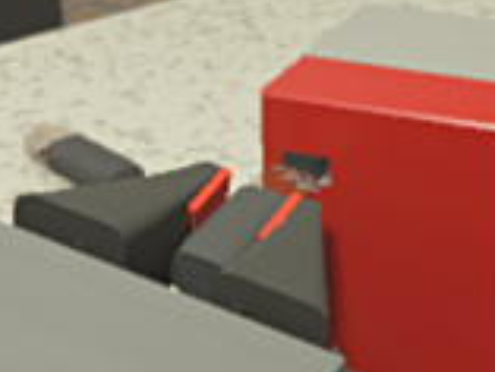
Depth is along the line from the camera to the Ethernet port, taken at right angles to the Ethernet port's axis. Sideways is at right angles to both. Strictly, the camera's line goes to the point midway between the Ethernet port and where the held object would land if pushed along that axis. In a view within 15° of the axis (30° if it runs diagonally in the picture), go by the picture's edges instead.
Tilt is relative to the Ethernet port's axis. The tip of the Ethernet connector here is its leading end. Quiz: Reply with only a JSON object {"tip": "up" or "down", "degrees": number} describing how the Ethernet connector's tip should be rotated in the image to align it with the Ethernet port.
{"tip": "down", "degrees": 2}
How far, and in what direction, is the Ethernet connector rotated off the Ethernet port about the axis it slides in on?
13 degrees clockwise
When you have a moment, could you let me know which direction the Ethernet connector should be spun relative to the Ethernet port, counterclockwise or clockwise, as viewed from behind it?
Counterclockwise
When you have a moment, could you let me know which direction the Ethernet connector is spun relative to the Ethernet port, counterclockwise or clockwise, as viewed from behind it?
Clockwise
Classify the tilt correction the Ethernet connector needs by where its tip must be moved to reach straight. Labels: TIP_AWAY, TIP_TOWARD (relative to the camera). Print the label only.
TIP_AWAY
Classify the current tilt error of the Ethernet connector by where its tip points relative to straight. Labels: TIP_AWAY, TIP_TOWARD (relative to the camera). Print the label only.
TIP_TOWARD
